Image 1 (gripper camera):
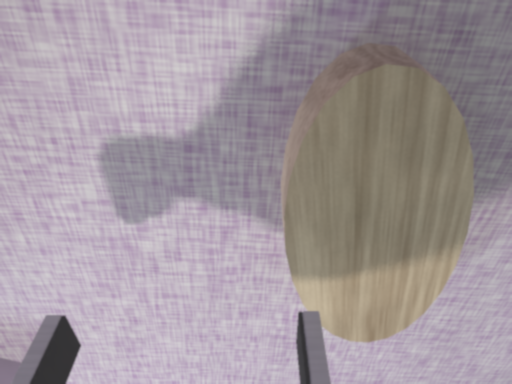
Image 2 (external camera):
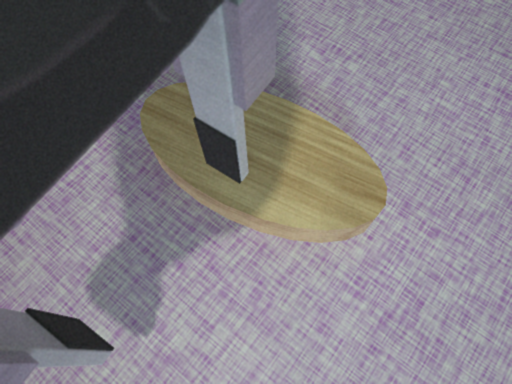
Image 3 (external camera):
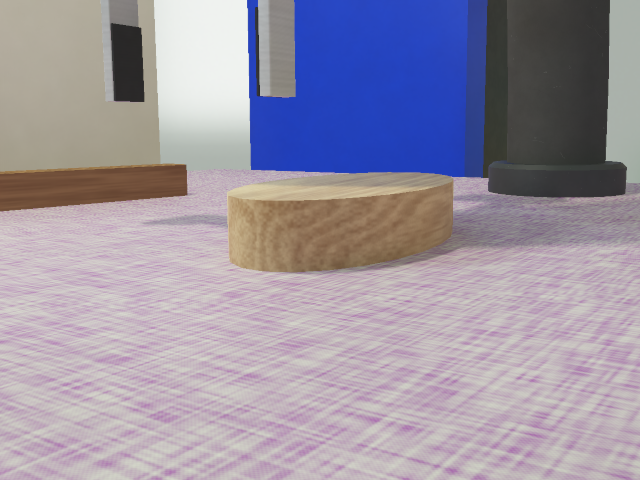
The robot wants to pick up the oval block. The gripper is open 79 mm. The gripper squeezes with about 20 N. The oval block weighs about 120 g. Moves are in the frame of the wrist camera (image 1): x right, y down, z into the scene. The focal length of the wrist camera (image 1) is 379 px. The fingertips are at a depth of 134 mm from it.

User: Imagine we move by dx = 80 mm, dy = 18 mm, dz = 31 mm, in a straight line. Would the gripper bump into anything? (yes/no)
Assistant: no
